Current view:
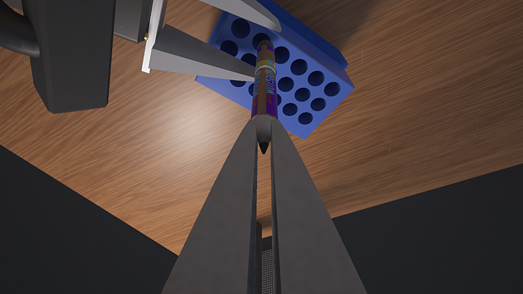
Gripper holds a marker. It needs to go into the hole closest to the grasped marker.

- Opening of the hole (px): (261, 42)
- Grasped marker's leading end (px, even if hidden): (265, 47)
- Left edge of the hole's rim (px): (252, 42)
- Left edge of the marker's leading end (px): (258, 47)
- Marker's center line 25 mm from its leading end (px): (265, 59)
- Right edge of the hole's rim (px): (270, 42)
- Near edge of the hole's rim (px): (261, 32)
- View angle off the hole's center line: 18 degrees
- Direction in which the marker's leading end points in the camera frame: [0.01, -0.63, 0.77]
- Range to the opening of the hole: 22.2 cm
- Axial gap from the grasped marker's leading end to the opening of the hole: 6.8 mm
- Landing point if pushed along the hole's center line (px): (265, 45)
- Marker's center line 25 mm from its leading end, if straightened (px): (266, 59)
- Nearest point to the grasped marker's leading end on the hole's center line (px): (261, 45)

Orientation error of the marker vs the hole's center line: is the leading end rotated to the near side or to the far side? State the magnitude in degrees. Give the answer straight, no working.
Far side, 1 degree

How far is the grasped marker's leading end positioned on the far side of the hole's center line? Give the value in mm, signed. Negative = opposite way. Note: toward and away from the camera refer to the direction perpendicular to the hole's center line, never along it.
2.0

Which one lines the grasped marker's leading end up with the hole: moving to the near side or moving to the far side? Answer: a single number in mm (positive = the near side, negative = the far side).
2.0

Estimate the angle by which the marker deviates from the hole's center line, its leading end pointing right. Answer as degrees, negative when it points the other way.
1
